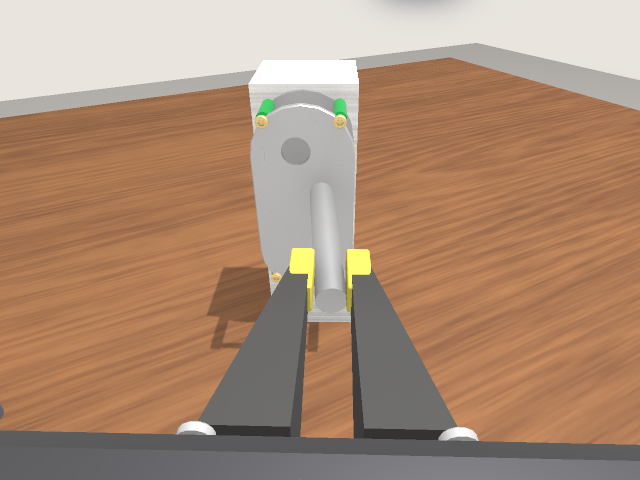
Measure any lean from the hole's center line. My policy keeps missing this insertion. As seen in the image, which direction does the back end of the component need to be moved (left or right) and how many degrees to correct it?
Left, 4 degrees
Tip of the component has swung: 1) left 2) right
1
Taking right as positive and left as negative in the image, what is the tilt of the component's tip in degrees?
-4°
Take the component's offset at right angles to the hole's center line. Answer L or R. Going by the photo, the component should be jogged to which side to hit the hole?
L
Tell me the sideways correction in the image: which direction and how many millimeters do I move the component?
Left, 10.9 mm
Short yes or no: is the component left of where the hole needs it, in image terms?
No
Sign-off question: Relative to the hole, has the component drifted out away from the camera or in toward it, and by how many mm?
Out away from the camera, 13.9 mm
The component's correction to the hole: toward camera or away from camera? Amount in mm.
Toward camera, 13.9 mm.
